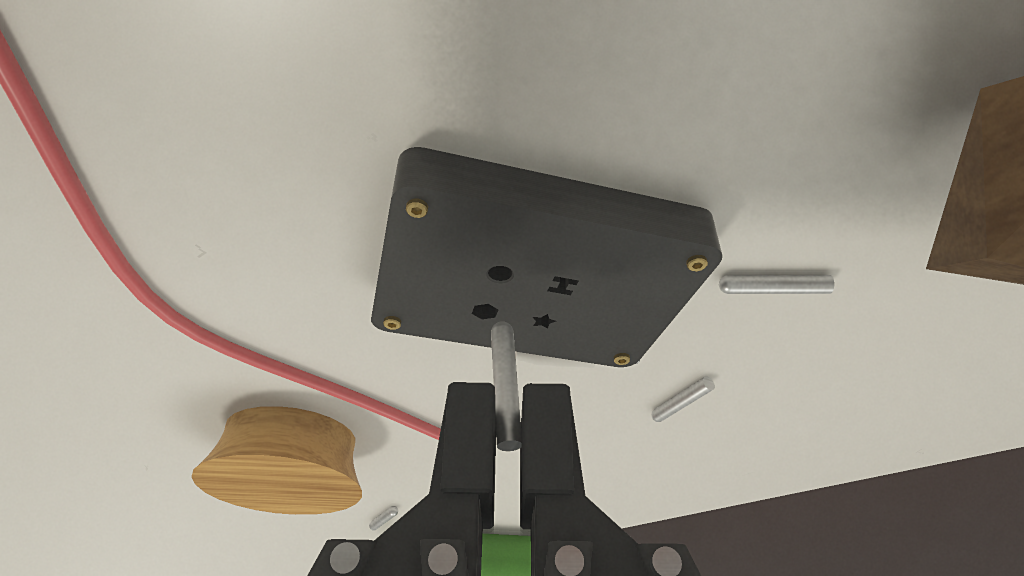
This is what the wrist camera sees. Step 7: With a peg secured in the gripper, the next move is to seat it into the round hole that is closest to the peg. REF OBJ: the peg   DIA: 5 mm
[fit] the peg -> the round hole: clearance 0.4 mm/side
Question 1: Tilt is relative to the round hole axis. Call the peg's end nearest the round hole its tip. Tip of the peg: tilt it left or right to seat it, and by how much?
Right by 4°
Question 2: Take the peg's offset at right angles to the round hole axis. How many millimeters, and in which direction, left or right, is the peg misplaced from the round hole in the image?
0.6 mm, right
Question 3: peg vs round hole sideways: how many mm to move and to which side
0.6 mm, left
